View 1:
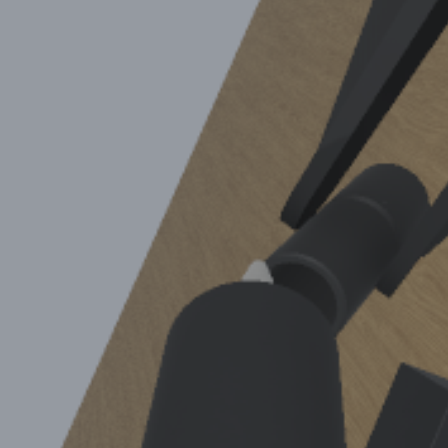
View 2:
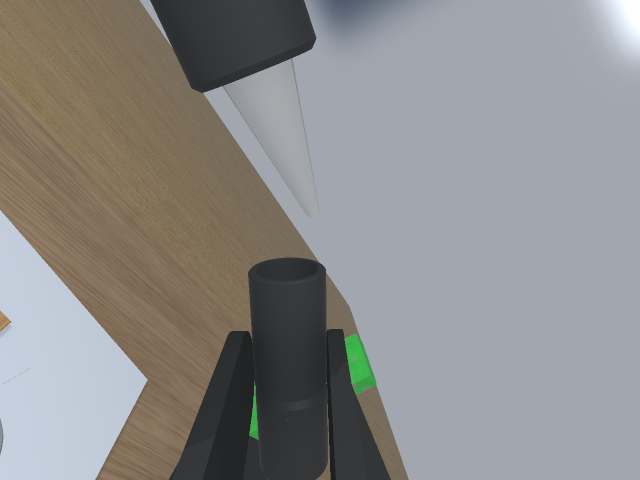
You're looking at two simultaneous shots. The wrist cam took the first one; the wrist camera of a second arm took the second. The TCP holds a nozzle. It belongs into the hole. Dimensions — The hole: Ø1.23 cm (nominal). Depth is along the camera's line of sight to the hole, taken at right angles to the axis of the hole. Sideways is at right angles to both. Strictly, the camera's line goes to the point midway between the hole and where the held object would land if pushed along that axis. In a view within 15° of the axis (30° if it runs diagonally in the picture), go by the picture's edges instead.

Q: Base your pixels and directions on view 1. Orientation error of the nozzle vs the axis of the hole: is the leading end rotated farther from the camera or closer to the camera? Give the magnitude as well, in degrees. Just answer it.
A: farther, 14°
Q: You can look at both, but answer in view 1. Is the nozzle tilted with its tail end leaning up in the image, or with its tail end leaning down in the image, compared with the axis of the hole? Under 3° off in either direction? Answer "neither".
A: down
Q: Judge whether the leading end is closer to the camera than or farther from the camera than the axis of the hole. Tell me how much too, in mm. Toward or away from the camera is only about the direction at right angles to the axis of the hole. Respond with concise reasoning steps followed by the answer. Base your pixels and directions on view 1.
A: View 1: leading end at x=258, y=267, hole at x=296, y=302
View 2: leading end at x=313, y=214, hole at x=287, y=268
Let g be the gap along the axis, d the offset away from view 1's camera, and s the offset downward in view 1
s ≈ -6.9 mm
In view 1 it looks 0.0 mm out along the axis: 0.55 g + 0.84 d + 0.04 s = 0.0
In view 2 it looks 8.7 mm out along the axis: 0.95 g + 0.32 d + 0.08 s = 8.7
Solving: g = 12.4 mm, d = -7.8 mm
Final answer: closer, 7.8 mm
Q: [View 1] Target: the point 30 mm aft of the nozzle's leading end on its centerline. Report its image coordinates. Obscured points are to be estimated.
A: x=249, y=386
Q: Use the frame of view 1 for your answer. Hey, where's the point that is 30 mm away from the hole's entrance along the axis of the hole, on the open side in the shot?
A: x=201, y=404
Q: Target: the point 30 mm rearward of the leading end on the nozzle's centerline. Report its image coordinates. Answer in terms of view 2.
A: x=236, y=19
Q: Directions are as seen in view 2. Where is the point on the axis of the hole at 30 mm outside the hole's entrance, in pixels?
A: x=281, y=104
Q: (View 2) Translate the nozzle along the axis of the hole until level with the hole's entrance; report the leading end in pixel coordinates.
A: x=315, y=285
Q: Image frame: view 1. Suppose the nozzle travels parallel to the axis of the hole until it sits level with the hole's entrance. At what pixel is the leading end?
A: x=294, y=234
